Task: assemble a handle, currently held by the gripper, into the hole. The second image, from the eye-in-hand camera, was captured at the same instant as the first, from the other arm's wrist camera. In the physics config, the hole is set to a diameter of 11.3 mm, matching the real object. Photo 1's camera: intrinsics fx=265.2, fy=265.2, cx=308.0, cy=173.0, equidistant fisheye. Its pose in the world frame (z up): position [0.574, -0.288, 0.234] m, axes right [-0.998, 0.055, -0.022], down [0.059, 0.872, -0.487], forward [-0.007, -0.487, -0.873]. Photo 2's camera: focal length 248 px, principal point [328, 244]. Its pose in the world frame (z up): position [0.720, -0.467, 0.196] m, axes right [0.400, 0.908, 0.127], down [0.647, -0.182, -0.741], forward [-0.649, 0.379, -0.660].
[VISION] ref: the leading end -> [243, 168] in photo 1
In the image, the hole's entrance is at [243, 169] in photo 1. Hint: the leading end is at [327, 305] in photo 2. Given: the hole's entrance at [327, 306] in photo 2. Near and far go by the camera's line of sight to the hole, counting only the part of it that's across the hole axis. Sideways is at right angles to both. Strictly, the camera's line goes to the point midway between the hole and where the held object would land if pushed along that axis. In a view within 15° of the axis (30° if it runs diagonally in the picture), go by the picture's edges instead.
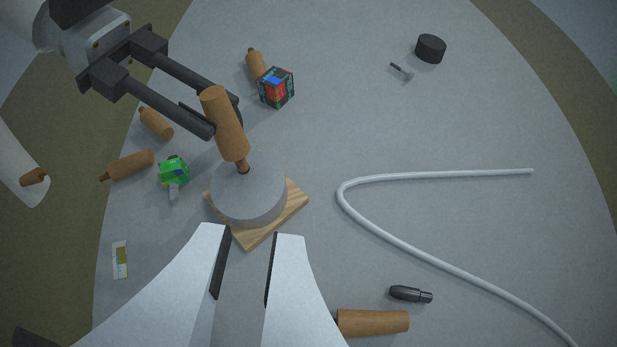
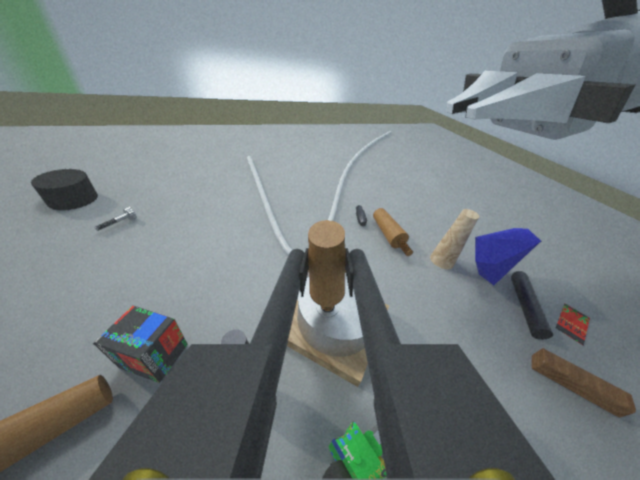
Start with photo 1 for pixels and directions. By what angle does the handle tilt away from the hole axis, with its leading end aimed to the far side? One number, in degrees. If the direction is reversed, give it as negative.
-11.0
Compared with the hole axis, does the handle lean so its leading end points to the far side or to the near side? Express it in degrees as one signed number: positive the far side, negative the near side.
-11.0
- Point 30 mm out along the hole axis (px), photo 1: [235, 149]
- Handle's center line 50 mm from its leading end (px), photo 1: [224, 125]
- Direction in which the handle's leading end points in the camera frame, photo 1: [0.11, 0.62, 0.77]
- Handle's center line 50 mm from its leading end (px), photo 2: [327, 267]
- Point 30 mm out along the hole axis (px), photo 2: [333, 280]
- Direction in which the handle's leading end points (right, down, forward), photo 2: [0.00, 0.64, 0.76]
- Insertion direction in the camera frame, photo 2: [-0.13, 0.74, 0.66]
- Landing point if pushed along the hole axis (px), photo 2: [327, 306]
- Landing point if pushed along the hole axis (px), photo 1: [243, 168]
